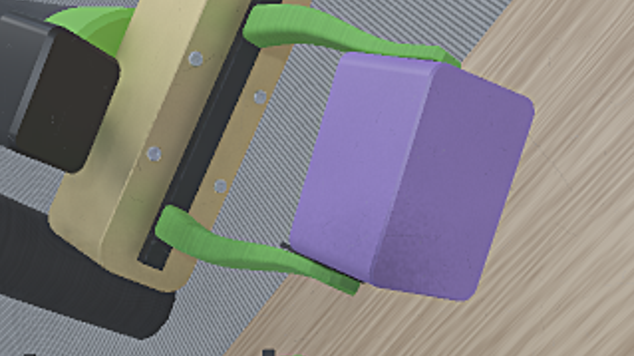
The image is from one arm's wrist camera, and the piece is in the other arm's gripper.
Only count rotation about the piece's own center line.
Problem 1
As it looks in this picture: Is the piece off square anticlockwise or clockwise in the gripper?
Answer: Anticlockwise
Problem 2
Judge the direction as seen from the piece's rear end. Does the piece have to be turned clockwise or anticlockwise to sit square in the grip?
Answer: Anticlockwise
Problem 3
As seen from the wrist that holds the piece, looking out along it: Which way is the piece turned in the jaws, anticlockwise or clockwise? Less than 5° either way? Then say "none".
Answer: Clockwise
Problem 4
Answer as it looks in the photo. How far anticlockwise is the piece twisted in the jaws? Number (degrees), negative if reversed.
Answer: 11
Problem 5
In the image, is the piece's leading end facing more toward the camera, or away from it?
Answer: Toward
